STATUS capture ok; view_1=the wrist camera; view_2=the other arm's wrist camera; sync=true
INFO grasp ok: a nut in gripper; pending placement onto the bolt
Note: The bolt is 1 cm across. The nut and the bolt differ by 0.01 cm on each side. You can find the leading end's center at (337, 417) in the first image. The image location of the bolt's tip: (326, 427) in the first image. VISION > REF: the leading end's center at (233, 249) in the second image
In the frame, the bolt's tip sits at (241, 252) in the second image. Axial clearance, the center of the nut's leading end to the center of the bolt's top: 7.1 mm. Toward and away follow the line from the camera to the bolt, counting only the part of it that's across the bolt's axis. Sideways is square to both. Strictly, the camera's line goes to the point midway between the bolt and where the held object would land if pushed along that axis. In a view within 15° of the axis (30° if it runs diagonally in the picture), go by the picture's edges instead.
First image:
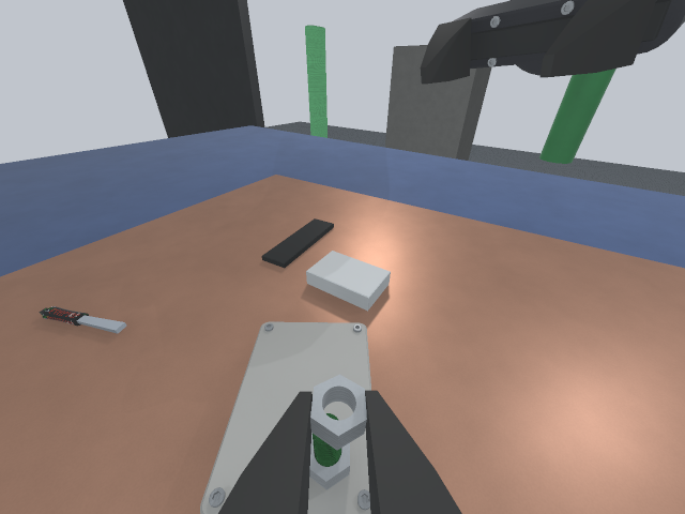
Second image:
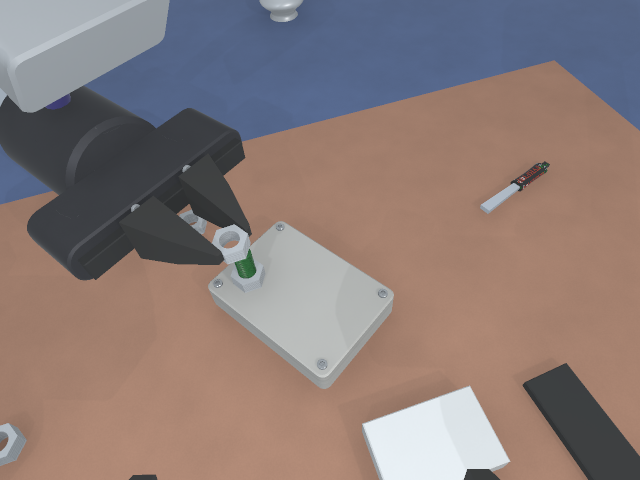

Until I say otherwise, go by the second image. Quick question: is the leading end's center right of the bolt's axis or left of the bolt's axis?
left

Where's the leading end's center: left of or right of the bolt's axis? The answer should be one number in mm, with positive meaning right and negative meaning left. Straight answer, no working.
-3

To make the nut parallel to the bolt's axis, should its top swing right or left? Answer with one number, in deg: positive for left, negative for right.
-1

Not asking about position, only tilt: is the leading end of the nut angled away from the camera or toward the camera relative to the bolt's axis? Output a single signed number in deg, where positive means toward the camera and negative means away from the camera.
-3

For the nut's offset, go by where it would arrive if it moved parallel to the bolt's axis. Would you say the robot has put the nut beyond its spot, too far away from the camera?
No

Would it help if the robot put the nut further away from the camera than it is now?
Yes
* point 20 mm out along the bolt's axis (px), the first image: (324, 394)
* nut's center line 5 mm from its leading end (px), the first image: (338, 408)
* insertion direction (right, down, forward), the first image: [-0.01, 0.83, 0.56]
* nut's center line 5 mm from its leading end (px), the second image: (230, 243)
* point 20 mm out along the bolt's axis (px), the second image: (233, 228)
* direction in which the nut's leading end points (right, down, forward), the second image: [0.06, 0.56, 0.82]
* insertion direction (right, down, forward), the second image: [0.05, 0.61, 0.79]
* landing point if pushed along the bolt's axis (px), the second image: (235, 257)
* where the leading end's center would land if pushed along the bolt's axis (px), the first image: (338, 428)
